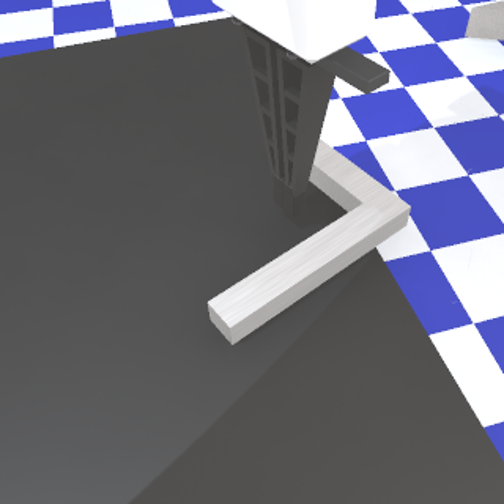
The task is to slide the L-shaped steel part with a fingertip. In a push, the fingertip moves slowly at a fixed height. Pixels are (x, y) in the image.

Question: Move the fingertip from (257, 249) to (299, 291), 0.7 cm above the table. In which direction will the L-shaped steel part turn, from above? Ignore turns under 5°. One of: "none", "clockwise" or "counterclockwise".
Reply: counterclockwise
